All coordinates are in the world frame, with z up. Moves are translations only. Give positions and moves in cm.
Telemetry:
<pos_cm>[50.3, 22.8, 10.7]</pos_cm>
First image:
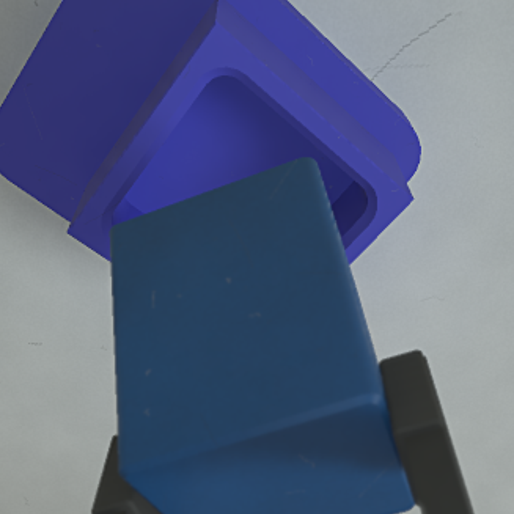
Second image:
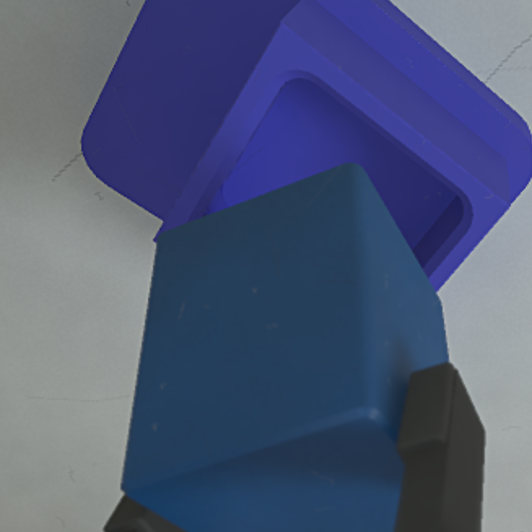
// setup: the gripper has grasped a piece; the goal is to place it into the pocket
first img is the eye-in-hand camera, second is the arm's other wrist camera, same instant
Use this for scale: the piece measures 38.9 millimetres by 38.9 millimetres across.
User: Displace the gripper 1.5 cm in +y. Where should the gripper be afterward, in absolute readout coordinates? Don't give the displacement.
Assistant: [50.3, 24.3, 10.7]
